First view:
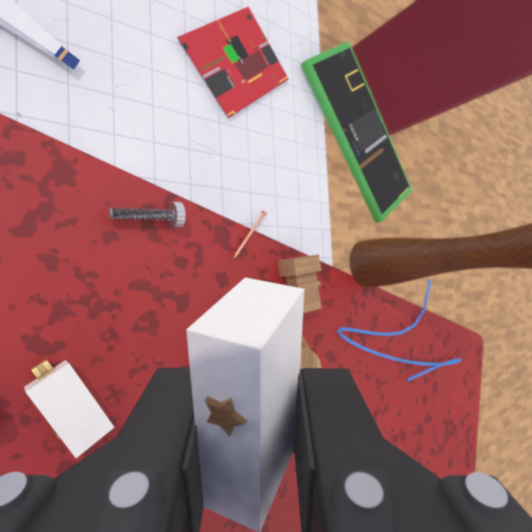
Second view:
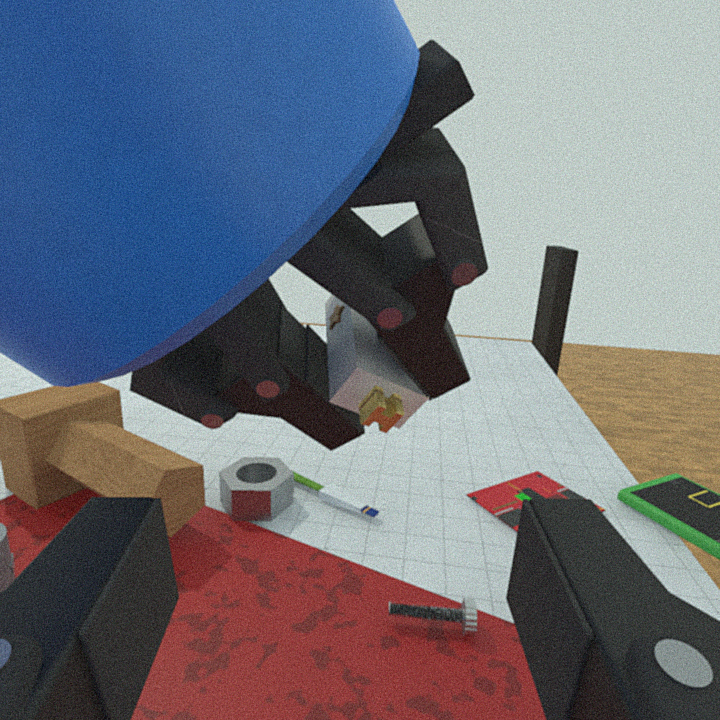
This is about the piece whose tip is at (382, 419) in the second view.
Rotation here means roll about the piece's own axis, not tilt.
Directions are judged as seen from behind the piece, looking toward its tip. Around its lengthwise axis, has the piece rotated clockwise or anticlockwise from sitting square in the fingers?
clockwise

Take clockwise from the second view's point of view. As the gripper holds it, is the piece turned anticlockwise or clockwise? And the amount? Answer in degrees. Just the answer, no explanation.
anticlockwise, 23°

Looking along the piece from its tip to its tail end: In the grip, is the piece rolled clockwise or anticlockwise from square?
anticlockwise
